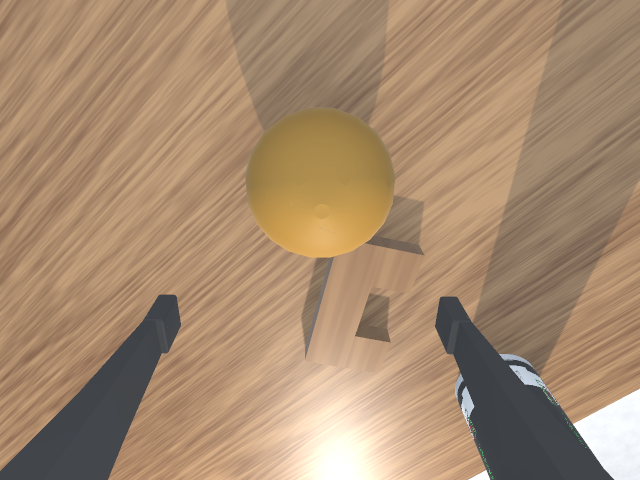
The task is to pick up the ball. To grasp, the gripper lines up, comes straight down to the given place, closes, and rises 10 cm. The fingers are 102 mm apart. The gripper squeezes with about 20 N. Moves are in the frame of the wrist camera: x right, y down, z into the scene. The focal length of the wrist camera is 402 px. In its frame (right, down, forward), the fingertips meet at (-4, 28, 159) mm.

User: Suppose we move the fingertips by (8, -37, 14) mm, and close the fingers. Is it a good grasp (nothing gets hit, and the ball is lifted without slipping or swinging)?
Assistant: Yes.
